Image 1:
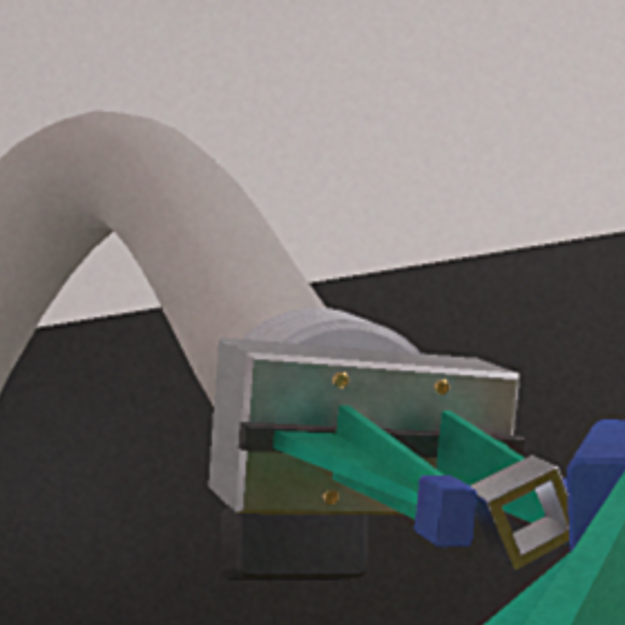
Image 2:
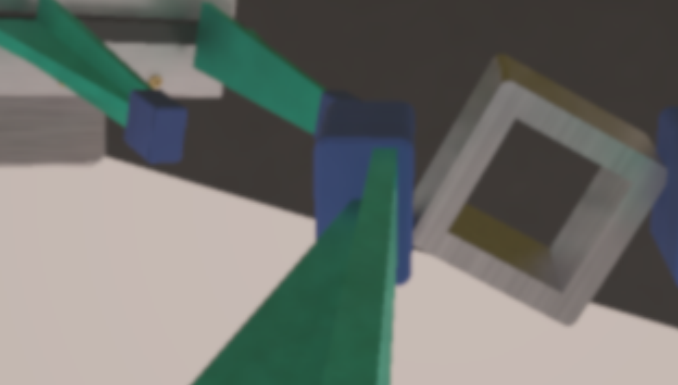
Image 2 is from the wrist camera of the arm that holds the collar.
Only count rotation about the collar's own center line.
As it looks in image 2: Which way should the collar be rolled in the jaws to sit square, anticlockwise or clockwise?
Anticlockwise
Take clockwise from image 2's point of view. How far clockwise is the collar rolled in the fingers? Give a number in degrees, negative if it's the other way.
28
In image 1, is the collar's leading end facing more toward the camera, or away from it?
Toward
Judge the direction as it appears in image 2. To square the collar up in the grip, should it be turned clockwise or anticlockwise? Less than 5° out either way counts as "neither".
Anticlockwise
